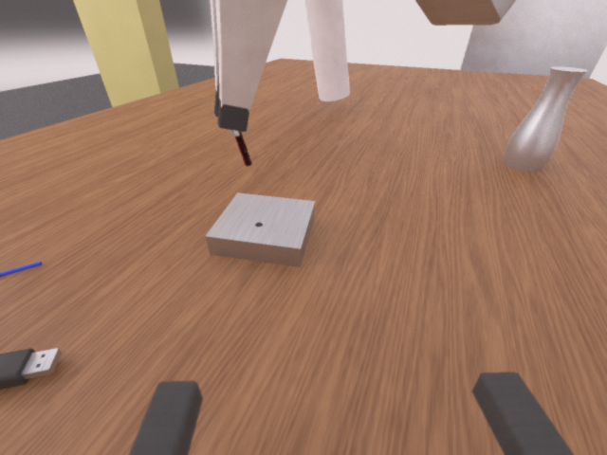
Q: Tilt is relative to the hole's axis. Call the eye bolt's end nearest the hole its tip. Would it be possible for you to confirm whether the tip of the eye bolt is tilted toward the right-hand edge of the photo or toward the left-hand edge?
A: It is tilted toward the right-hand edge.

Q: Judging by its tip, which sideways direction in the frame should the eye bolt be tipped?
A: Left

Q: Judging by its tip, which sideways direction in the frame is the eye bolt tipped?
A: Right

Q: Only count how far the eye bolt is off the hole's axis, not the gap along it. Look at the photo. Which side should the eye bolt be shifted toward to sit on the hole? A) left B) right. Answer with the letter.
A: B

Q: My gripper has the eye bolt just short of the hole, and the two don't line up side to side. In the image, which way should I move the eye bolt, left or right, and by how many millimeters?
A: Right, 3 mm

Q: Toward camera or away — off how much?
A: 5 mm toward the camera.

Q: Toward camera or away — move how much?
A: 5 mm away from the camera.
